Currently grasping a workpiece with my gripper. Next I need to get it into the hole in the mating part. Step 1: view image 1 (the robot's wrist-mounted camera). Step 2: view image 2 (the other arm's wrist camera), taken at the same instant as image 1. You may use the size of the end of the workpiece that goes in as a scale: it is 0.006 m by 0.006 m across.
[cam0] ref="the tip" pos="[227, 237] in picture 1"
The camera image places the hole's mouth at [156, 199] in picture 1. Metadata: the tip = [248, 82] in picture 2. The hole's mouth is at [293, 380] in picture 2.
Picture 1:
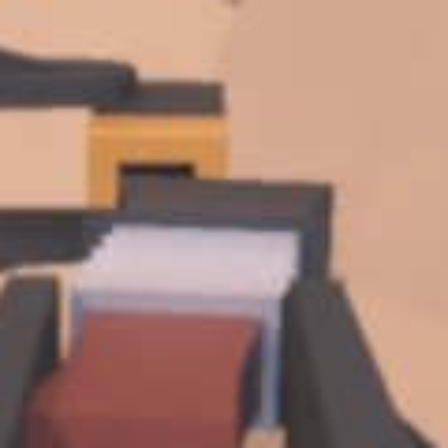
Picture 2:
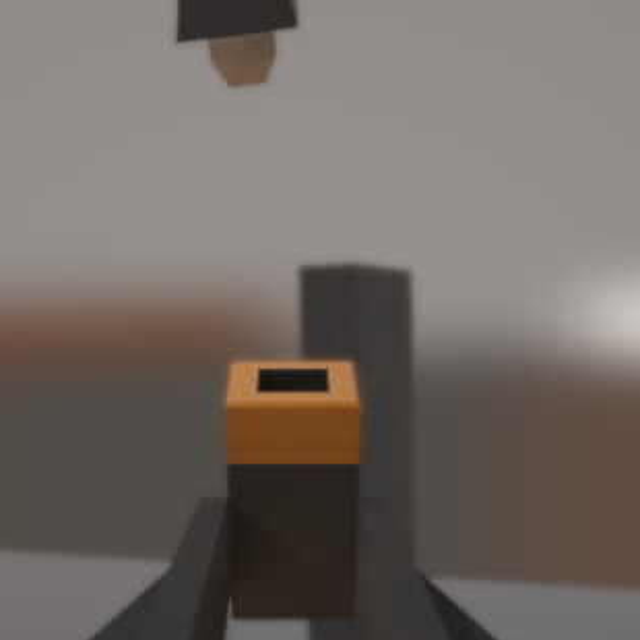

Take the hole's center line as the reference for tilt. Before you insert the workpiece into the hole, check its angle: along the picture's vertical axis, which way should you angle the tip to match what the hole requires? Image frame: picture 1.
Up
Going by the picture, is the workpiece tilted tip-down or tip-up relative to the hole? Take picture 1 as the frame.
tip-down
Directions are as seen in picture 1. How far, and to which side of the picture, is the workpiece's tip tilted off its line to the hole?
5° to the right
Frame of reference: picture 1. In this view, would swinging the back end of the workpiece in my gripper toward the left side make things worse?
Yes
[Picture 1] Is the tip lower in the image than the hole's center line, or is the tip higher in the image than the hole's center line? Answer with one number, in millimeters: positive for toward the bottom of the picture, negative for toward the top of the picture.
-4.1
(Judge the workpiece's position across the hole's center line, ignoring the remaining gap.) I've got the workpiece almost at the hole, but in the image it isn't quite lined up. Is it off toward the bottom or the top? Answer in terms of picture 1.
top
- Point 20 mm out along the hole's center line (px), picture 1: [153, 260]
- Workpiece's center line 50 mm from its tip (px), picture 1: [164, 380]
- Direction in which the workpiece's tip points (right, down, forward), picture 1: [0.12, -0.18, 0.98]
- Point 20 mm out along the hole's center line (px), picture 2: [293, 173]
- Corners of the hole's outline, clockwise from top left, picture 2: [259, 369], [326, 369], [328, 392], [257, 392]
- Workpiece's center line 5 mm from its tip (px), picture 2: [241, 25]
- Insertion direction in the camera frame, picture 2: [0.00, 0.90, 0.43]
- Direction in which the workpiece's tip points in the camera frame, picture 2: [0.12, 0.86, 0.50]
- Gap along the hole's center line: 27.4 mm
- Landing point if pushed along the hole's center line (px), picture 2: [253, 361]
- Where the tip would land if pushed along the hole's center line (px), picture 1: [221, 156]
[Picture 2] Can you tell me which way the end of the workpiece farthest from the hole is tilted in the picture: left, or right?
Left
